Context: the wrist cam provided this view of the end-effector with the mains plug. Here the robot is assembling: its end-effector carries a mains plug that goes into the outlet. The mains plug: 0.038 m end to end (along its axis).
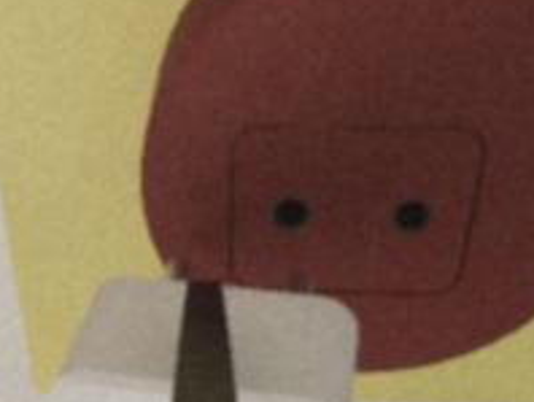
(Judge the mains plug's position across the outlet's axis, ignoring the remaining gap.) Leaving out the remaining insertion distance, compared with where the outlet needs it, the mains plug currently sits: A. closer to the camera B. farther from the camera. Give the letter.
B
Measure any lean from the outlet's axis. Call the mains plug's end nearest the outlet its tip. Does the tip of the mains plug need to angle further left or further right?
Further left
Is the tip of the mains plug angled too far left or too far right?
Too far right
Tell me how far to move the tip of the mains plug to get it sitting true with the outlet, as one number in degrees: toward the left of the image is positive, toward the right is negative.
6.8°
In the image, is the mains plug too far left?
Yes
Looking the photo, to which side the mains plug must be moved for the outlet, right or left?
Right
